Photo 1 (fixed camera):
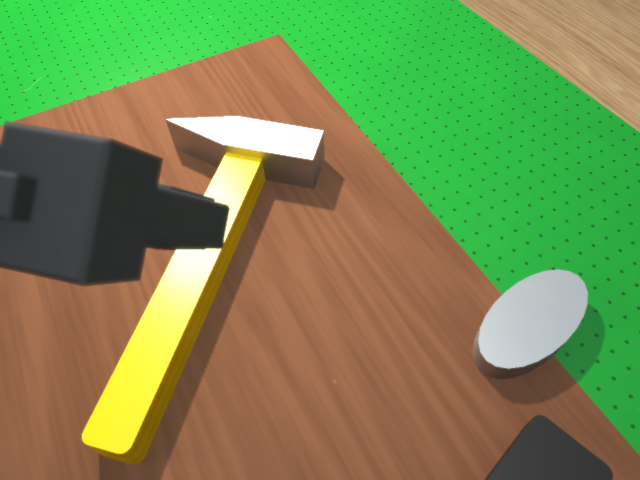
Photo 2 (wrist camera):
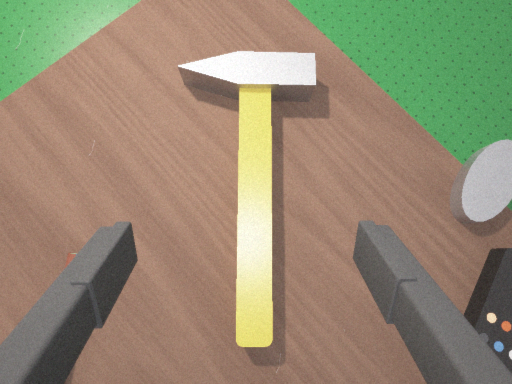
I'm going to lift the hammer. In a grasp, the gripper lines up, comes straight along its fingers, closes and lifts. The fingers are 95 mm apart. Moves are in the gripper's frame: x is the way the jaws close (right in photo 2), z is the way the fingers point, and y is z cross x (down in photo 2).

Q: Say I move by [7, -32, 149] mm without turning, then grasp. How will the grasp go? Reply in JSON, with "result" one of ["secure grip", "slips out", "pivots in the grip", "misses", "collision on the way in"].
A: {"result": "secure grip"}

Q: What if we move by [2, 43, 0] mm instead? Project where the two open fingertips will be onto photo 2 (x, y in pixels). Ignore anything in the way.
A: [151, 317] and [346, 314]

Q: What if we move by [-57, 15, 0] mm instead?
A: [9, 271] and [225, 269]

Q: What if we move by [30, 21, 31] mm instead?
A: [214, 242] and [386, 241]

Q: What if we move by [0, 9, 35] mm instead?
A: [158, 219] and [332, 219]

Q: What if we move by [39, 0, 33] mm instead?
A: [229, 207] and [407, 206]

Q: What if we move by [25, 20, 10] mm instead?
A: [199, 265] and [392, 263]

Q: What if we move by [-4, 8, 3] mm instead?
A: [130, 252] and [340, 250]

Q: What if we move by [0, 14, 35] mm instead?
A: [159, 228] and [331, 227]
